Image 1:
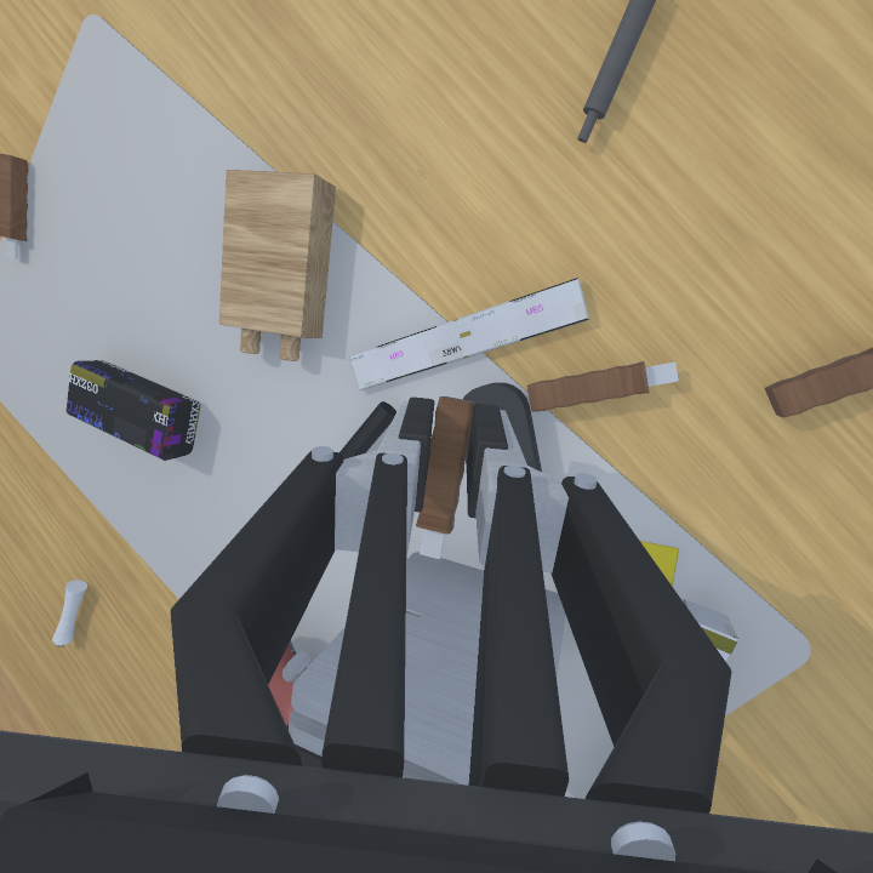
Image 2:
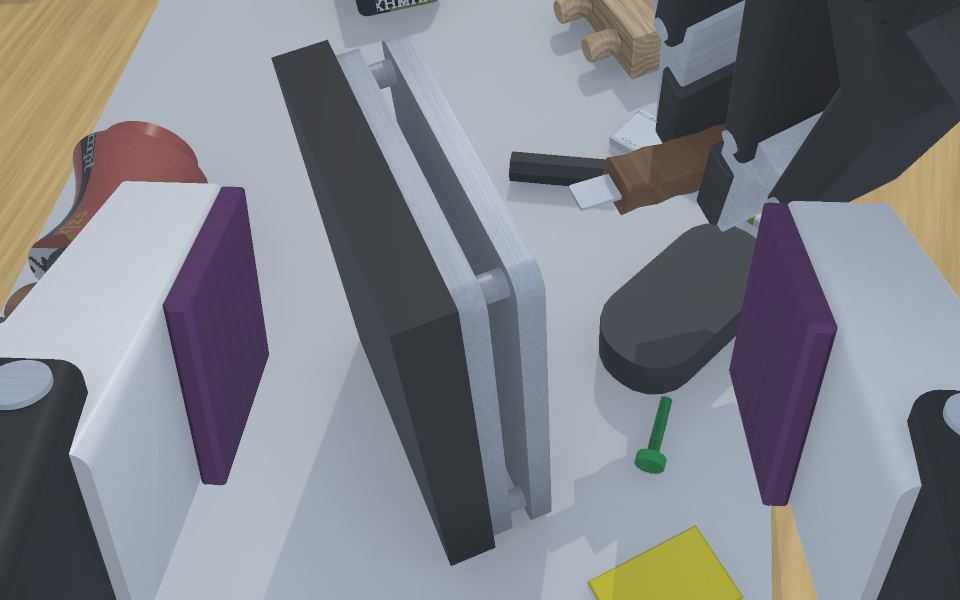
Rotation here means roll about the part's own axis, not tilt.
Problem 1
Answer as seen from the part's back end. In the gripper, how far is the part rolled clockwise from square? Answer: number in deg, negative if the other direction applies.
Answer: +12
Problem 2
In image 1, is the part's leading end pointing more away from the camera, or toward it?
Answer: Away
